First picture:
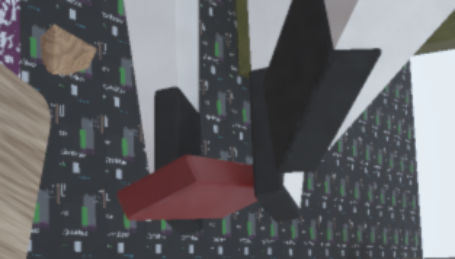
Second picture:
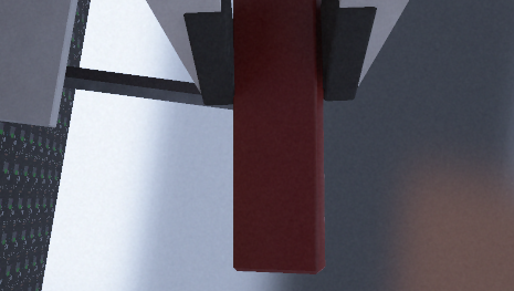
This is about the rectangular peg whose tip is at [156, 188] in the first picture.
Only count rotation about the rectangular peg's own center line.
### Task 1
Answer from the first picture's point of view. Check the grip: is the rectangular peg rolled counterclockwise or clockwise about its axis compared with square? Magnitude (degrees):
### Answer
counterclockwise, 18 degrees
